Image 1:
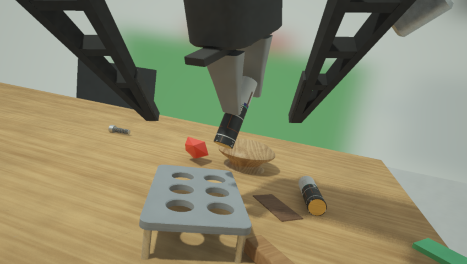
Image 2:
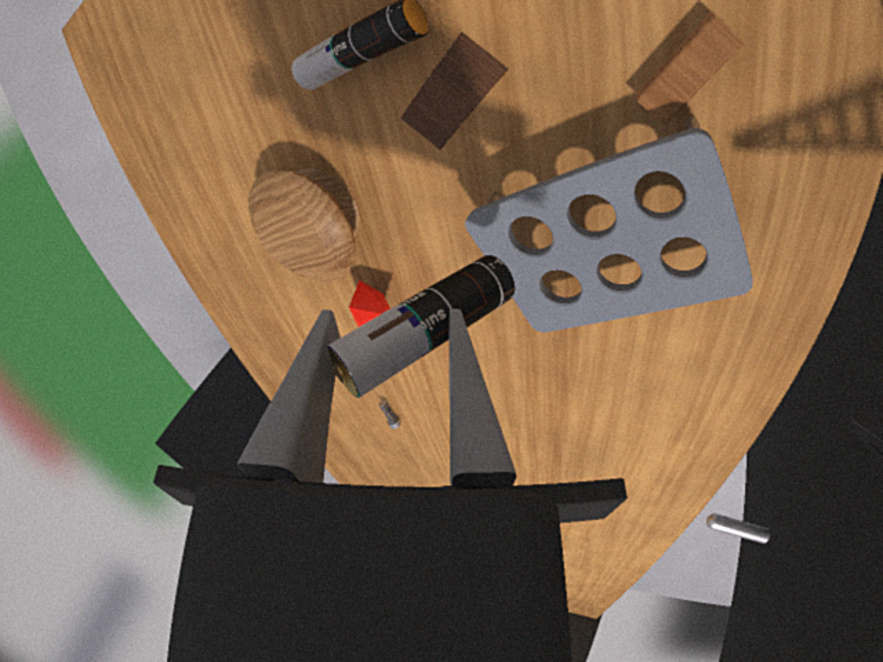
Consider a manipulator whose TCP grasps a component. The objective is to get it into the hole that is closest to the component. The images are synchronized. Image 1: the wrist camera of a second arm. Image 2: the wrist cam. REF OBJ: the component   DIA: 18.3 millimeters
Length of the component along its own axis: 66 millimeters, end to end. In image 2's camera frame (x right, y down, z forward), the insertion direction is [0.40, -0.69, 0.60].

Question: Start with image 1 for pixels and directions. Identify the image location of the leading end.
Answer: (222, 145)
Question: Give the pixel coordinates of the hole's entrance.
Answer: (214, 178)
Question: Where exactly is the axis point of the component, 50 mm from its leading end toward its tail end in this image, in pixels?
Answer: (242, 94)
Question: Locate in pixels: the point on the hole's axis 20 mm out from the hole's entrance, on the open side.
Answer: (217, 157)
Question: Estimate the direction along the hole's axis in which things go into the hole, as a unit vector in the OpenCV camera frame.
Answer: [-0.14, 0.97, 0.19]
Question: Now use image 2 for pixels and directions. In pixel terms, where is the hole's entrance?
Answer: (529, 237)
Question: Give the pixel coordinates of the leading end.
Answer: (497, 277)
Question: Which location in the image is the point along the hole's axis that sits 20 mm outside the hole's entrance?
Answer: (516, 265)
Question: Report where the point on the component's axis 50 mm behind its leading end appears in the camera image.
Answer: (382, 347)
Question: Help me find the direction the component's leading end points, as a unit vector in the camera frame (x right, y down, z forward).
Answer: [0.76, -0.49, 0.42]
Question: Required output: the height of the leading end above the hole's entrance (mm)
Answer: 30 mm
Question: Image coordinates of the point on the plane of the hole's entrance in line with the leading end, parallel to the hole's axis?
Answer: (520, 232)
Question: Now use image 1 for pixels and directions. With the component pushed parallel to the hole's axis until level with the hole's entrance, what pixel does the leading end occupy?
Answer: (218, 177)
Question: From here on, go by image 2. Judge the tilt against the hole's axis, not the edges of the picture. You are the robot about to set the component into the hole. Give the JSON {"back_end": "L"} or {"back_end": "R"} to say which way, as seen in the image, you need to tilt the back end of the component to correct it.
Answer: {"back_end": "R"}
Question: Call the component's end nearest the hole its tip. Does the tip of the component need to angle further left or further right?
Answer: Further left
